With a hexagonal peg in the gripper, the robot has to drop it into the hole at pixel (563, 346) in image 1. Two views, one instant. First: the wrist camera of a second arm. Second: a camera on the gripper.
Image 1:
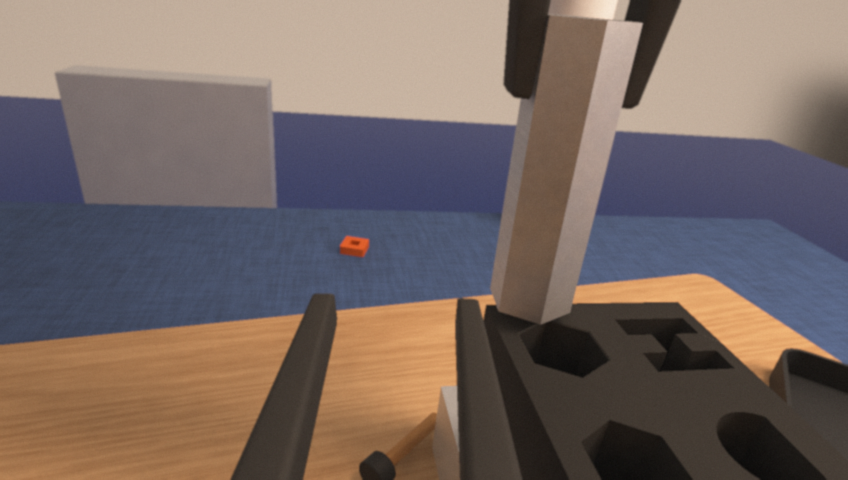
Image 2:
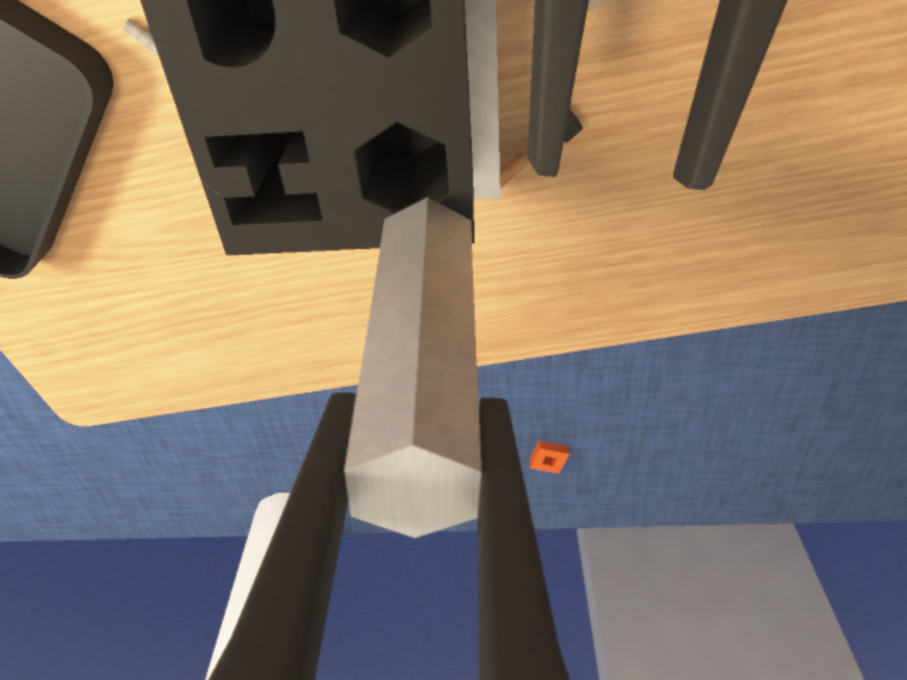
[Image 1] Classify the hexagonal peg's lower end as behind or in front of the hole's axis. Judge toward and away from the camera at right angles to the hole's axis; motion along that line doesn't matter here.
behind

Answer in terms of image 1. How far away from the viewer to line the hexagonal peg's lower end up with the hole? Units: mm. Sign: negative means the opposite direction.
-17.2

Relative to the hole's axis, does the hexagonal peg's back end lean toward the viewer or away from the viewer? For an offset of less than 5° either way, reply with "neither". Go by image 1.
neither
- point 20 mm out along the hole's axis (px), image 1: (575, 302)
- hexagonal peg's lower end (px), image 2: (427, 241)
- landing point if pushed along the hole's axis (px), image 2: (428, 233)
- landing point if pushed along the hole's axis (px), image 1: (526, 311)
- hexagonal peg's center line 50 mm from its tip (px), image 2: (422, 333)

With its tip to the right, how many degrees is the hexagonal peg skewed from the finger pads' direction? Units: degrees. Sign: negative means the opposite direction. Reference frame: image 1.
+2

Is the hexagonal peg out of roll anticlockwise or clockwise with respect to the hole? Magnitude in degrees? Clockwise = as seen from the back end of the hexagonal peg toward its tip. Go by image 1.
clockwise, 5°

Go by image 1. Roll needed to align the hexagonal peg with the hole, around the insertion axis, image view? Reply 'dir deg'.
ccw 5
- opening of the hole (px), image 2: (403, 173)
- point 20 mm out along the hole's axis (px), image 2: (398, 201)
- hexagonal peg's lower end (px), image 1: (528, 300)
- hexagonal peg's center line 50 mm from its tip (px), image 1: (552, 185)
